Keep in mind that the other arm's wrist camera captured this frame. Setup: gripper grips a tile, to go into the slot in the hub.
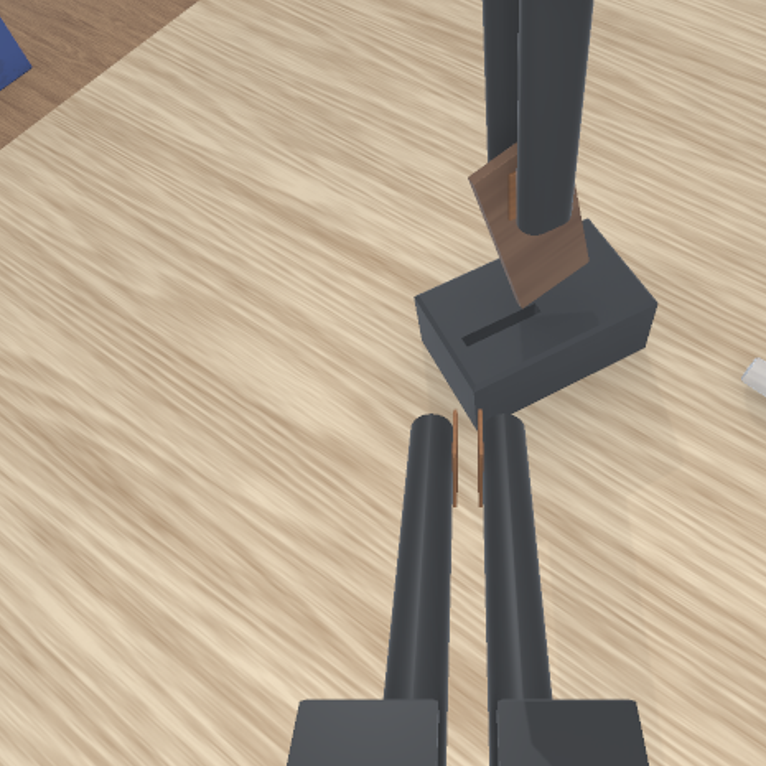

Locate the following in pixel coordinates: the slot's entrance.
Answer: [501, 324]

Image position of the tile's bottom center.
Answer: [553, 282]

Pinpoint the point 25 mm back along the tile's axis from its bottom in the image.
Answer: [541, 241]

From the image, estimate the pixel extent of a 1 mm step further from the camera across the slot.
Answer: 2.5

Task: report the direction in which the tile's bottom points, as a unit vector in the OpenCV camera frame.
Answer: [0.24, 0.30, 0.92]

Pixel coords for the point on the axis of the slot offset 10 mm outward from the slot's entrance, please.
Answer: [501, 306]

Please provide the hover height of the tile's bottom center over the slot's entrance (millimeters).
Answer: 6

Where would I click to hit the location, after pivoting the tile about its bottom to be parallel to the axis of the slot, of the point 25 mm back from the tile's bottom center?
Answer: [557, 229]

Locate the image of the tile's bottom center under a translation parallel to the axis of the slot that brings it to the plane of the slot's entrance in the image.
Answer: [552, 293]

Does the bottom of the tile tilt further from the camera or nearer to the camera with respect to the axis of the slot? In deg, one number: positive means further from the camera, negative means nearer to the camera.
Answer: +10

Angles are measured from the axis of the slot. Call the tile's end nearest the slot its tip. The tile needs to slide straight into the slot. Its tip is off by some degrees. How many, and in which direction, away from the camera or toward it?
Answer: 10 degrees, away from the camera.

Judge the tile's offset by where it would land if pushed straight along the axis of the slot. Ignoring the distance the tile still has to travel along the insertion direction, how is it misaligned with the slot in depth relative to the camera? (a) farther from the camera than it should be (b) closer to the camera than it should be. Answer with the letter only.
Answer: a

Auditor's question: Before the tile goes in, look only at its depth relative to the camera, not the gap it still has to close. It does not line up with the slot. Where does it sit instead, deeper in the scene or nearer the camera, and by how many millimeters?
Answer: Deeper in the scene, 13 mm

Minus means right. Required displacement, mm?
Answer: 16 mm

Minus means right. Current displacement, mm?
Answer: -16 mm

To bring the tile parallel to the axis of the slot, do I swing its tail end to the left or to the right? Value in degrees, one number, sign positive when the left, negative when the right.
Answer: -11

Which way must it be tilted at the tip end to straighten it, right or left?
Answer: left

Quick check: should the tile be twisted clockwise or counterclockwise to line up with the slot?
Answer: clockwise

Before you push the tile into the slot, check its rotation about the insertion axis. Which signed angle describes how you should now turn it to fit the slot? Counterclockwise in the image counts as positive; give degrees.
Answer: -3°
